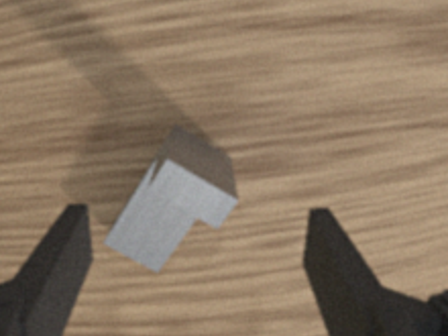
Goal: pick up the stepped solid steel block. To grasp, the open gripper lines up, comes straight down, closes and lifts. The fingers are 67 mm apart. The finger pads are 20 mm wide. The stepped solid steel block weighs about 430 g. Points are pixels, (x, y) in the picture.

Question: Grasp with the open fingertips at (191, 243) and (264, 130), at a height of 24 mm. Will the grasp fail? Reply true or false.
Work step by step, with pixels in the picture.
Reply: Way in: clear.
The fingers overlap it by 28 mm from their tips.
Width at the pads: 15 mm
Once gripped, the pads press on it head-on.
Weight: about 430 g
Center of mass: (174, 194), 23 mm horizontally from the middle of where it's gripped
The pads can hold that.
Answer: false
